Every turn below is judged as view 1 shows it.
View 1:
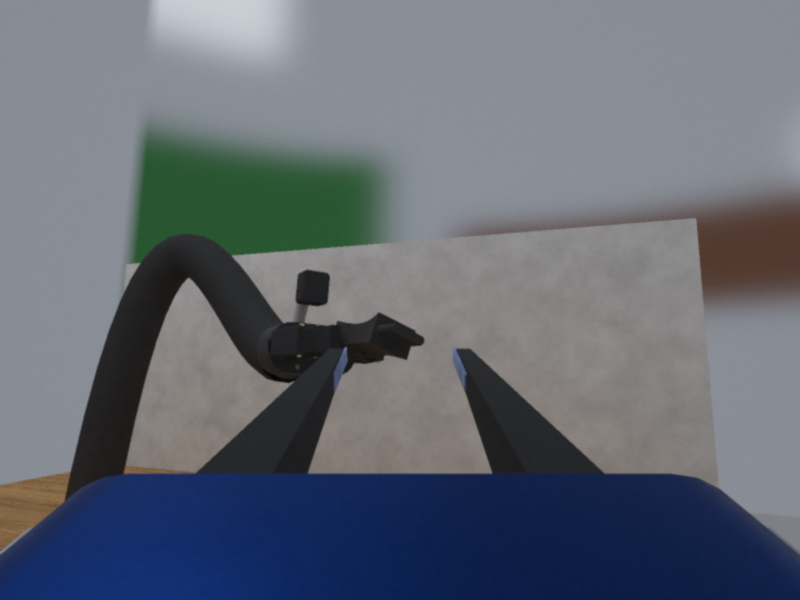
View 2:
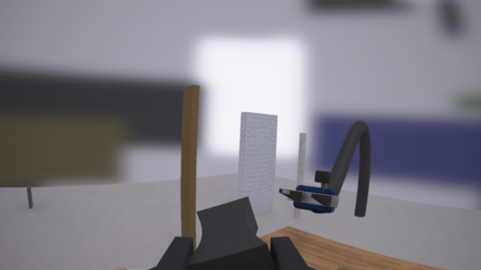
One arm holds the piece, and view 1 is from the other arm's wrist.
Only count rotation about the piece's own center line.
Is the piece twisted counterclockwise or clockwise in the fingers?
Clockwise
